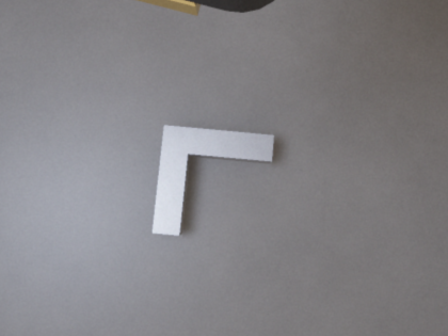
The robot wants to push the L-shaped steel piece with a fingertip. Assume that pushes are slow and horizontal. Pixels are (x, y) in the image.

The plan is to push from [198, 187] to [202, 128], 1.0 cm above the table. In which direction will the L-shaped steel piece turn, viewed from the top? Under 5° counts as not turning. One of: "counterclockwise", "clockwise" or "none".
none
